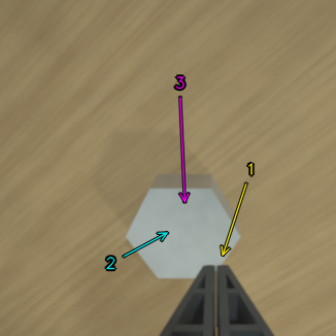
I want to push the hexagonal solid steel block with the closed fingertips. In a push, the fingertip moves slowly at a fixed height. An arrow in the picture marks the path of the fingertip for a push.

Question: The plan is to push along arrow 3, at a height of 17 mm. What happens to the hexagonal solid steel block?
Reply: It slides along with almost no turn.
